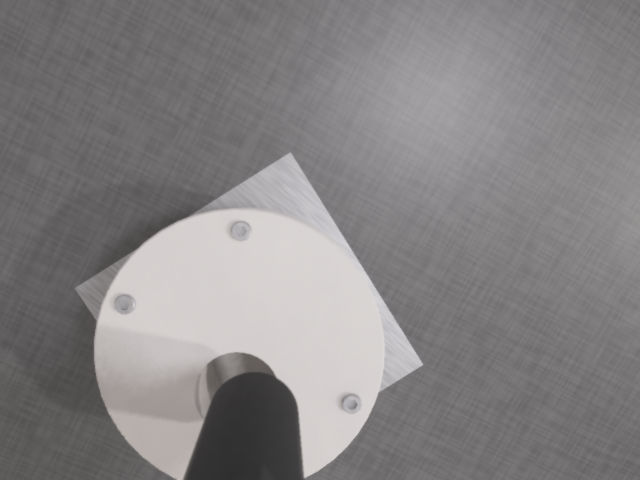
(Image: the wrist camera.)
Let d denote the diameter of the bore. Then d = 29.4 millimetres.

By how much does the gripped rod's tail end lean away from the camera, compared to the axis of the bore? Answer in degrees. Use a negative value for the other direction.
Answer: -1
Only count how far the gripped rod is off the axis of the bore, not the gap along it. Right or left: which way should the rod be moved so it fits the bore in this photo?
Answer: left
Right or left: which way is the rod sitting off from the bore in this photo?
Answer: right
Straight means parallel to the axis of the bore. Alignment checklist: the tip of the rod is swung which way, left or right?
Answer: left
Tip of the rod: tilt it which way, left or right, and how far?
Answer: 2° to the right
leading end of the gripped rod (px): [253, 416]
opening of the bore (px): [237, 394]
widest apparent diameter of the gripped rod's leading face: 91 px
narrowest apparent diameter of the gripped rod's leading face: 87 px
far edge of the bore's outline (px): [225, 434]
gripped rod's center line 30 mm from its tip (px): [248, 459]
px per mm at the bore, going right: 2.9
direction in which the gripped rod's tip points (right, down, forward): [-0.07, -0.06, 1.00]
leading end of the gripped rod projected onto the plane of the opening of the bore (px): [258, 394]
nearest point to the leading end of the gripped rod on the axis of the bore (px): [229, 416]
